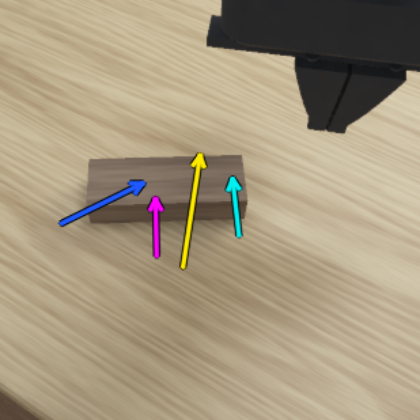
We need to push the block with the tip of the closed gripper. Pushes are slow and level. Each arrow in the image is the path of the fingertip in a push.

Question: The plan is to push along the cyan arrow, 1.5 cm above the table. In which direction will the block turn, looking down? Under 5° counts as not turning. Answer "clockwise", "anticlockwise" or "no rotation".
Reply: anticlockwise
